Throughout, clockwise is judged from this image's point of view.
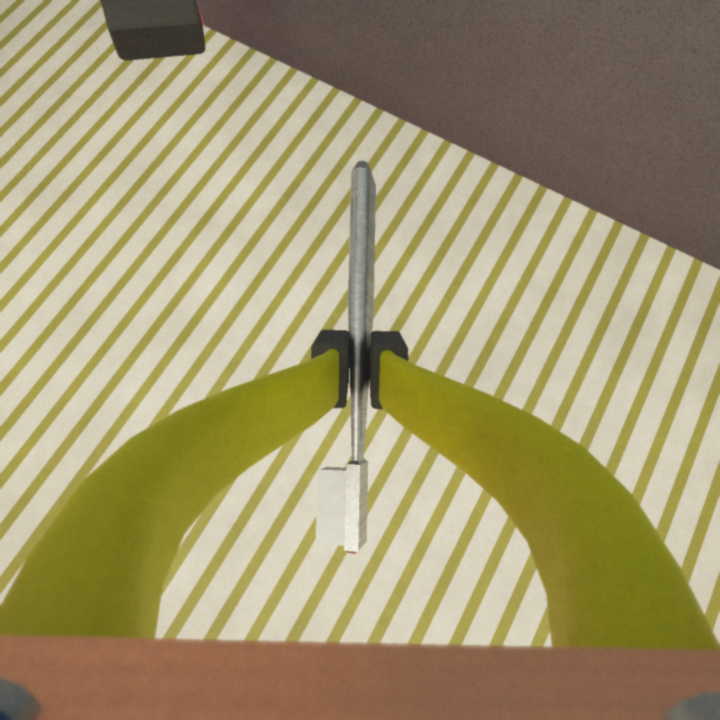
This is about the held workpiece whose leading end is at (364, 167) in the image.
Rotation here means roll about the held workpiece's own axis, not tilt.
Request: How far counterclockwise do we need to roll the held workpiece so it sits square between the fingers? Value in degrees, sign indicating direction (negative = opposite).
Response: -14
